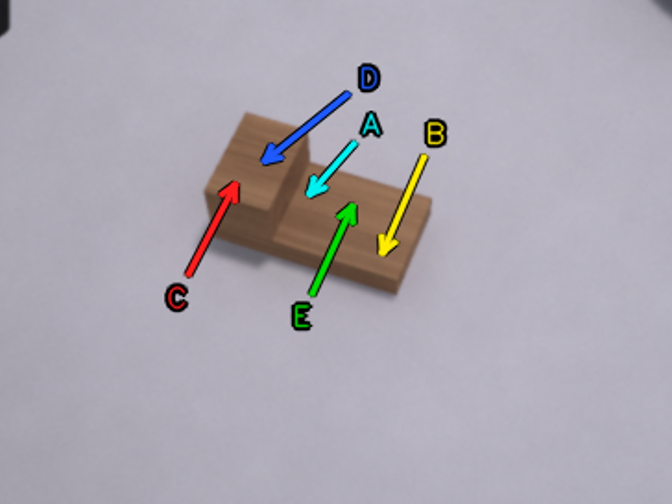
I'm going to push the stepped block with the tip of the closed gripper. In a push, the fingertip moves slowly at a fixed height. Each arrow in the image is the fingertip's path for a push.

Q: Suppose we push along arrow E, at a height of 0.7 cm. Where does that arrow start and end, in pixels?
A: From (312, 293) to (352, 206)

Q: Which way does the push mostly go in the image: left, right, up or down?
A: up

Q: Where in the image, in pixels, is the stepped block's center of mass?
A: (298, 202)

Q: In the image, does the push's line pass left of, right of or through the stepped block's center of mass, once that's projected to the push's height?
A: Right of it

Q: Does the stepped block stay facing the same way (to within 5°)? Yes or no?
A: No
